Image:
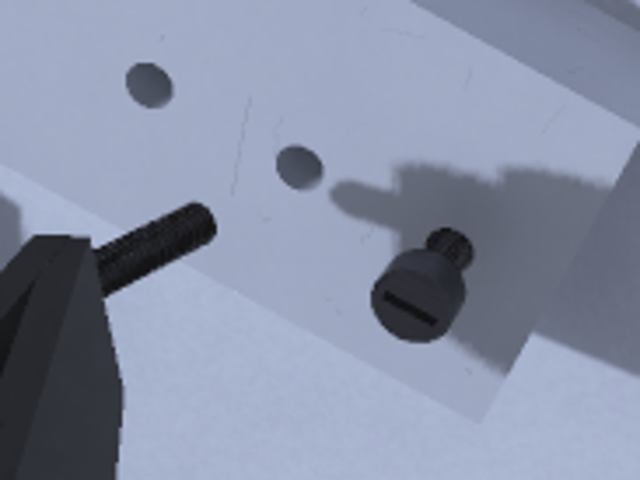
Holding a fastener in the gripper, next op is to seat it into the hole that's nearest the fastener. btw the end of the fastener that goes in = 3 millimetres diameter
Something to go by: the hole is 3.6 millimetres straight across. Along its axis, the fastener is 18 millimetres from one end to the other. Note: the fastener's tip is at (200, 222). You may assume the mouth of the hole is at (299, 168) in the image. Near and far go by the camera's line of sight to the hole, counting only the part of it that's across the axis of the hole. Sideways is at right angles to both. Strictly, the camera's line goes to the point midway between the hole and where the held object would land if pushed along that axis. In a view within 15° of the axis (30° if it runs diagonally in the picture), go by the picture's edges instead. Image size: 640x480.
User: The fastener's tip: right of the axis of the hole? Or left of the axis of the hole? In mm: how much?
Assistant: Left, 2.3 mm

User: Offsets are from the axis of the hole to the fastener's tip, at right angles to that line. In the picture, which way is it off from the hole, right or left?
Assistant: left

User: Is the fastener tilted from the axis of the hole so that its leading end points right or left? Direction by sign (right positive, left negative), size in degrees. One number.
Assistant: 15

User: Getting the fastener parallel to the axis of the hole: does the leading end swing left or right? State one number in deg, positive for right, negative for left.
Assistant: -15
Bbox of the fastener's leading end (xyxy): [182, 200, 218, 244]
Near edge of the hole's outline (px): (314, 153)
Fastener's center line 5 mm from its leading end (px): (143, 251)
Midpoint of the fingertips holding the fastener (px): (4, 316)
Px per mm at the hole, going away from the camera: 11.8
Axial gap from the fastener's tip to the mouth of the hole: 8.4 mm
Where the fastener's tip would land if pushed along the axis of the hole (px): (258, 162)
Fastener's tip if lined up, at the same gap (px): (244, 228)
